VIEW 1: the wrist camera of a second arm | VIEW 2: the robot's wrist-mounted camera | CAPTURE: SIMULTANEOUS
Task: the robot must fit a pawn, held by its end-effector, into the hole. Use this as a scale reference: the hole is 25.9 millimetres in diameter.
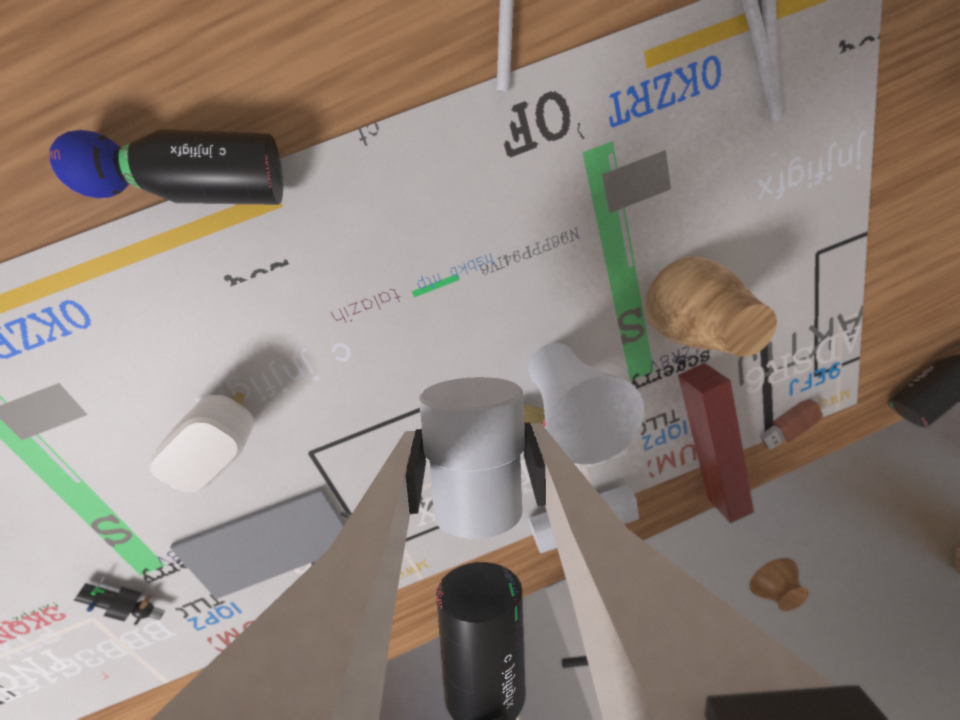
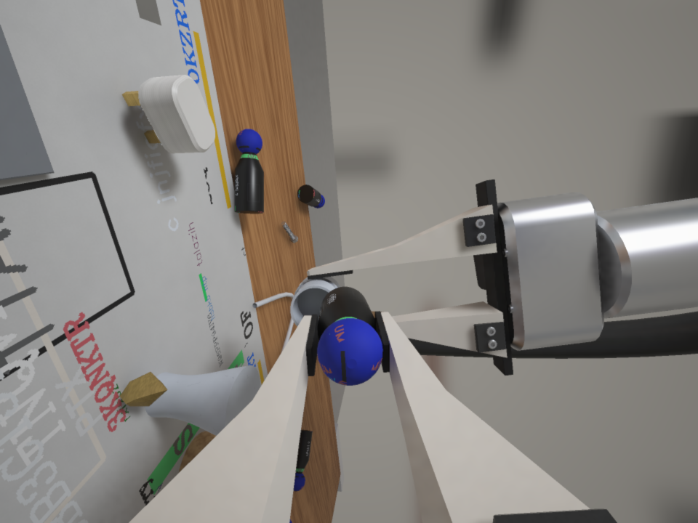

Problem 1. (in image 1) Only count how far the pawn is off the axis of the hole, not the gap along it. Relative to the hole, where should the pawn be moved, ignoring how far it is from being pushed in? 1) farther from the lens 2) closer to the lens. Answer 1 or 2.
1

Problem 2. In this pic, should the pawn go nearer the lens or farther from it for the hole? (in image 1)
Farther

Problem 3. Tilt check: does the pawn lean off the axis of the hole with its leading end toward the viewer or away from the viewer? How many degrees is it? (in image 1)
Away, 2 deg

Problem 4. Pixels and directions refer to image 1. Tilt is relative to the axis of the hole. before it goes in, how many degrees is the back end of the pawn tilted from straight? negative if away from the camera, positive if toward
+2°

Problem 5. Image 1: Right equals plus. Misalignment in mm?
-1.2 mm

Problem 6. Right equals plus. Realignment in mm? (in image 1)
1.2 mm

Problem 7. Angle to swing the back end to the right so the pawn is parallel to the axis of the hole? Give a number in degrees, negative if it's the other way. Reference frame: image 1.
0

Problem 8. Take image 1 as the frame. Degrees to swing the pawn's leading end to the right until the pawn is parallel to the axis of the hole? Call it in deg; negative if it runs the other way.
0

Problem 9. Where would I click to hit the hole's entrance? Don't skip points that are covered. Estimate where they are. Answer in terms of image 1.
[478, 511]

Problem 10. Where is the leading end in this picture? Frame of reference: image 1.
[479, 588]

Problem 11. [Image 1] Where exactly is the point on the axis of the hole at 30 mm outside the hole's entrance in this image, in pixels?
[483, 590]

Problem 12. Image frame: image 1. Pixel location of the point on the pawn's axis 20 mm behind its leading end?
[482, 645]

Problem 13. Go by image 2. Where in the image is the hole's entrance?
[314, 309]

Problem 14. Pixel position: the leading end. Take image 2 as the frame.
[344, 309]

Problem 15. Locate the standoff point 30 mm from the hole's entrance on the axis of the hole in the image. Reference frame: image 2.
[309, 324]

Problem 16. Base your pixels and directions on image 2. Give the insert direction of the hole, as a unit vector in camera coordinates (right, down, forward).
[-0.02, -0.10, 1.00]

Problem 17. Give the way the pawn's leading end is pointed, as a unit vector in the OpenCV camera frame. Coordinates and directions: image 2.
[-0.05, -0.09, 1.00]

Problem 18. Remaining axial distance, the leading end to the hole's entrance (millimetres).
14.6 mm

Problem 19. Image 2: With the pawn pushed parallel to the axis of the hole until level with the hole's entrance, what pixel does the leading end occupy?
[344, 303]

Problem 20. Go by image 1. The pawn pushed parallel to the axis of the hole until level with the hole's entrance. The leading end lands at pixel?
[476, 545]

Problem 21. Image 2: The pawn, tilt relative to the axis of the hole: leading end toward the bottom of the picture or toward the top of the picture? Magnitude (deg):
Down, 1 deg

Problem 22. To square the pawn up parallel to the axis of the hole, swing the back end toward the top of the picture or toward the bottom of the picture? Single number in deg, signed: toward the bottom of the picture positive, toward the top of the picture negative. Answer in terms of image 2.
1
